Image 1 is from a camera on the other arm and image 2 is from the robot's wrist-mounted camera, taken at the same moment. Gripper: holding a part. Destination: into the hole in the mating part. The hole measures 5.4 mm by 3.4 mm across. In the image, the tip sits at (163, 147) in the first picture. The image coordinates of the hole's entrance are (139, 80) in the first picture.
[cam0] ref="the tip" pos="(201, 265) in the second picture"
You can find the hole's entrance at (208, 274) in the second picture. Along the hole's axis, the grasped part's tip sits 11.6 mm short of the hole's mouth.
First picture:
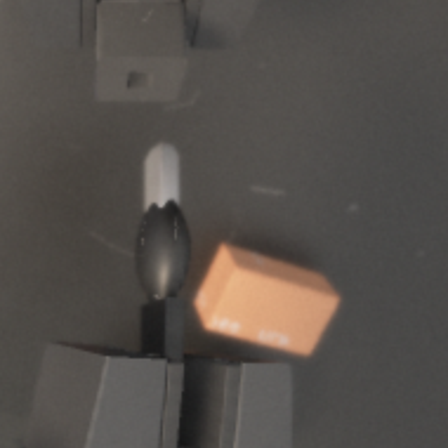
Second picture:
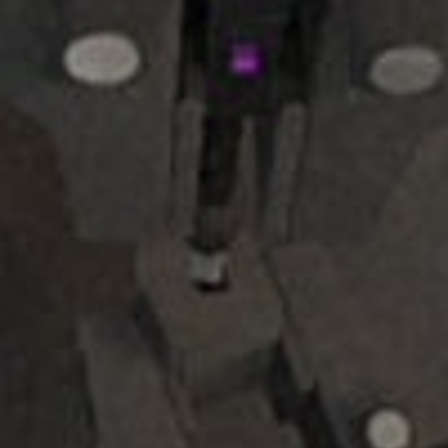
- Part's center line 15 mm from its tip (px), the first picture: (162, 259)
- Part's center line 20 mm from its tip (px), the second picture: (215, 170)
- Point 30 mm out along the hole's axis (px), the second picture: (217, 141)
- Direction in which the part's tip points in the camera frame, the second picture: [-0.02, 0.27, 0.96]
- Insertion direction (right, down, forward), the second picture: [0.02, 0.25, 0.97]
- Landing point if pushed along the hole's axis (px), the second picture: (199, 309)
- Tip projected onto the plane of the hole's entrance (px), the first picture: (159, 69)
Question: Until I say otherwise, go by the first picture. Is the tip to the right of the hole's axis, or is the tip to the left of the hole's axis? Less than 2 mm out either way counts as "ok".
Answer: Right
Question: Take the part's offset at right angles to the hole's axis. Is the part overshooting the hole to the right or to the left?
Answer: right
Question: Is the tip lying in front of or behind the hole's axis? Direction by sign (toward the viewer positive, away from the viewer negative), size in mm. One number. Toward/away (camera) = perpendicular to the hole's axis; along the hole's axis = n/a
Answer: 3.2
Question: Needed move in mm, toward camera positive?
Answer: -3.2 mm
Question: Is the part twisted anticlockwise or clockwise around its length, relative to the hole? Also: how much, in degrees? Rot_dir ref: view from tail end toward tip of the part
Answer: 21 degrees clockwise
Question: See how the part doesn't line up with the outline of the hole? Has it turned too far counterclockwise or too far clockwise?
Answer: clockwise
